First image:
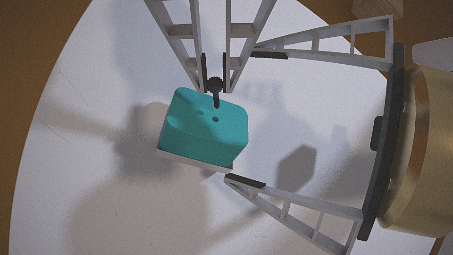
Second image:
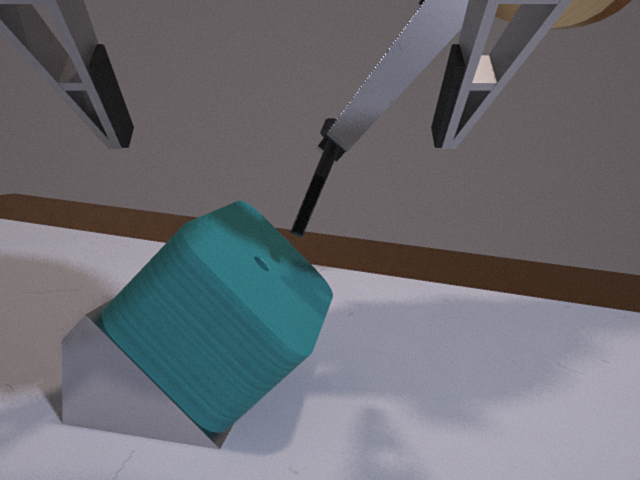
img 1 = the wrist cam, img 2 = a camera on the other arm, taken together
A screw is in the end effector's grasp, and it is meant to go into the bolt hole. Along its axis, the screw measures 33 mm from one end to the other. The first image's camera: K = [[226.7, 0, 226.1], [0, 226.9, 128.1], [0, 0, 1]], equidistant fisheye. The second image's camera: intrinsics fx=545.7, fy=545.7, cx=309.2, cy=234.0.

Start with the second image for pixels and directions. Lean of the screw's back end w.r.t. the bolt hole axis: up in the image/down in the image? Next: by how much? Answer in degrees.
23° up

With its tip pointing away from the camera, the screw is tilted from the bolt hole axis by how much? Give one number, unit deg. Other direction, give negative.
-22

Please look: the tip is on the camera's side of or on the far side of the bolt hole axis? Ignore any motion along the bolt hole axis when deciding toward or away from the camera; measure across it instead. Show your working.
The second image: tip at (296, 234), bolt hole at (262, 263)
The first image: tip at (217, 106), bolt hole at (215, 118)
Let g be the gap along the axis, d the offset away from the second image's camera, and s the offset downward in the second image
s ≈ 0.8 mm
In the second image it looks 12.0 mm out along the axis: 0.95 g + 0.33 d = 12.0
In the first image it looks -3.4 mm across the axis (right is positive): -0.95 d - 0.3 s = -3.4
Solving: g = 11.5 mm, d = 3.3 mm
Answer: Far side

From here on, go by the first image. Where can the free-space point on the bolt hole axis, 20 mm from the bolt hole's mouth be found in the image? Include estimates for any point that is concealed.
(225, 100)

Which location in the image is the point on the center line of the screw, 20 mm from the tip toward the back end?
(215, 93)

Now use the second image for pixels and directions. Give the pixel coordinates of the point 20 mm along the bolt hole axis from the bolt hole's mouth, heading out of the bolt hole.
(314, 212)

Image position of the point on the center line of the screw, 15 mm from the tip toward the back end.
(317, 184)

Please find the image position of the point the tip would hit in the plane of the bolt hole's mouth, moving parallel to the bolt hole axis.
(267, 263)

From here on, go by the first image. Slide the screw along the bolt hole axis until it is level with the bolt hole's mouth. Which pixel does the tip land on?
(211, 116)
